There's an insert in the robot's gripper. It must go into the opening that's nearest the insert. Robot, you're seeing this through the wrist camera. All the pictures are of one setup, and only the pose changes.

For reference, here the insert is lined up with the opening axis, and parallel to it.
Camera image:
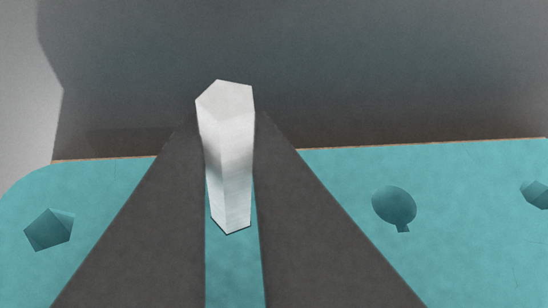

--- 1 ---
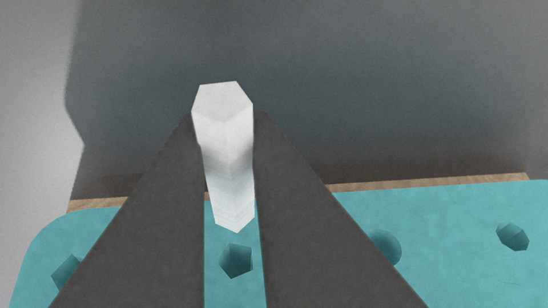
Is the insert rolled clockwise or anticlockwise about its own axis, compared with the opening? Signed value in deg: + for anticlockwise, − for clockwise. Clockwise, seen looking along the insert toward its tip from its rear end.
23
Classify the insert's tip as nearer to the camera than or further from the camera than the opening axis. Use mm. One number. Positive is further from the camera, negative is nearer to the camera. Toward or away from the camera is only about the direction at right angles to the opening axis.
4
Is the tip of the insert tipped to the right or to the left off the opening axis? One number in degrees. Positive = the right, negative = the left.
2
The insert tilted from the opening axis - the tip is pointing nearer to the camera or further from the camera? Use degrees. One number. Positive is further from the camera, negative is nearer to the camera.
1
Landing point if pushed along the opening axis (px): [235, 243]

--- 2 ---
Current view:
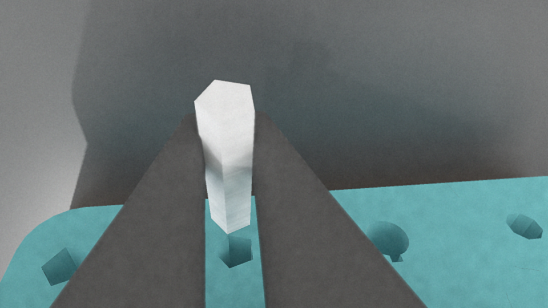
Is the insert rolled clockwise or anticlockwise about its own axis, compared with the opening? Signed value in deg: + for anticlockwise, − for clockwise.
3
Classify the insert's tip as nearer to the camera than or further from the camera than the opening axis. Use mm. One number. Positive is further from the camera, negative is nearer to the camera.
2
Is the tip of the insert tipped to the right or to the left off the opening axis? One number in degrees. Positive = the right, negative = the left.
0
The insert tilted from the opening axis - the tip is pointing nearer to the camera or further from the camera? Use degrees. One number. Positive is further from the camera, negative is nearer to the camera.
13
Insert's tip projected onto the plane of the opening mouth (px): [233, 244]

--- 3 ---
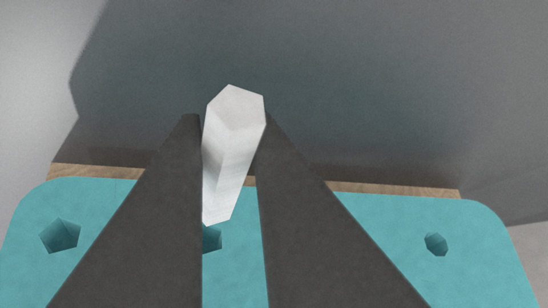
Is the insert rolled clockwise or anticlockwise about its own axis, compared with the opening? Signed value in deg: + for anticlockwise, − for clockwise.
2
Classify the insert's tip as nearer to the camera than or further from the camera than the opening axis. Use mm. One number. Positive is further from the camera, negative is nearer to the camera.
-2
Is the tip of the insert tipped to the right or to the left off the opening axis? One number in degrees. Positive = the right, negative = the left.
0
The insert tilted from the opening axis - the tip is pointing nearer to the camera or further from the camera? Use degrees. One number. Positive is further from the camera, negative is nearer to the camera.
0
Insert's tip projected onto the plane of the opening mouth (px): [203, 245]

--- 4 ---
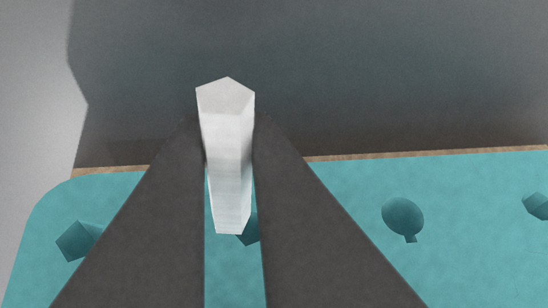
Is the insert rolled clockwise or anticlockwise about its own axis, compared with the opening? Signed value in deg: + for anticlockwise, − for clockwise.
-27
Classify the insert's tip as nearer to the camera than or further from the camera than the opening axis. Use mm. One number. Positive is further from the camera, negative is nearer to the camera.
-1
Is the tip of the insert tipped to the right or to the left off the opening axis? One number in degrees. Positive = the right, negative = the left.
0
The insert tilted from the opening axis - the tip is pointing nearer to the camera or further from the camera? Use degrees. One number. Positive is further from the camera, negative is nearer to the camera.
-4
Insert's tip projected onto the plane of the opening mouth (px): [231, 229]

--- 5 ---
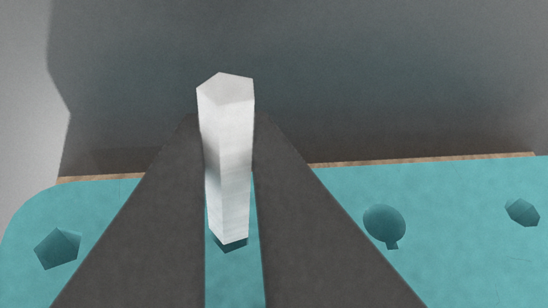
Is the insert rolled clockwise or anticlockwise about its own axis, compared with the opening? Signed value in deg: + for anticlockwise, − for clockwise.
-2
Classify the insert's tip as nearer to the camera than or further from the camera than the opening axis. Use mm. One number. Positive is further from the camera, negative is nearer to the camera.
-2
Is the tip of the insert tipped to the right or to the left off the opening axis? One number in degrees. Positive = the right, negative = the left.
-1
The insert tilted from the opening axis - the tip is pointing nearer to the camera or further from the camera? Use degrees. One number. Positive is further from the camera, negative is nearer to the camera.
-8
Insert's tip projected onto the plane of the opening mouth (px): [231, 241]

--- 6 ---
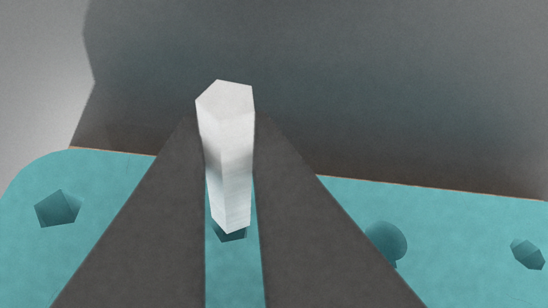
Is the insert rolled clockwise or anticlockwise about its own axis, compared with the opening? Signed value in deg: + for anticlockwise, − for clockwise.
8
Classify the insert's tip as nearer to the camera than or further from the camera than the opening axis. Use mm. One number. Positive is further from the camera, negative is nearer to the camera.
0
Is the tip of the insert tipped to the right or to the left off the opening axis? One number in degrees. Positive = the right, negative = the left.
5
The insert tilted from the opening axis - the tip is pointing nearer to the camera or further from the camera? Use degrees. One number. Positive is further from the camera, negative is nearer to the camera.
3
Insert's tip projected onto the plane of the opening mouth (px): [231, 225]

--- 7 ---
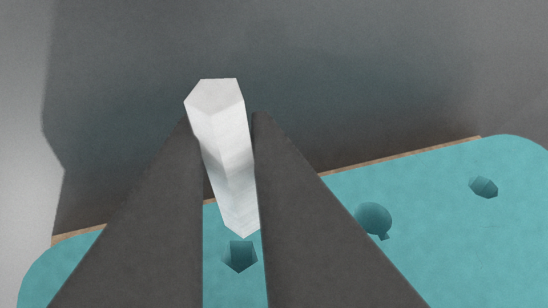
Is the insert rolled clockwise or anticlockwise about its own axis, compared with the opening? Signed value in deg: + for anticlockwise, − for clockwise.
-2
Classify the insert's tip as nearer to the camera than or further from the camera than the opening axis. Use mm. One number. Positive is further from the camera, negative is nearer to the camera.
0
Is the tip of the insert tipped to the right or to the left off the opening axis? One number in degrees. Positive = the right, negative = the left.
6
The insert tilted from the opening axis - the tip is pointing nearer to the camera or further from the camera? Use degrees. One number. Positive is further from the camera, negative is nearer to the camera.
1
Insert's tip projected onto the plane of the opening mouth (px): [246, 253]
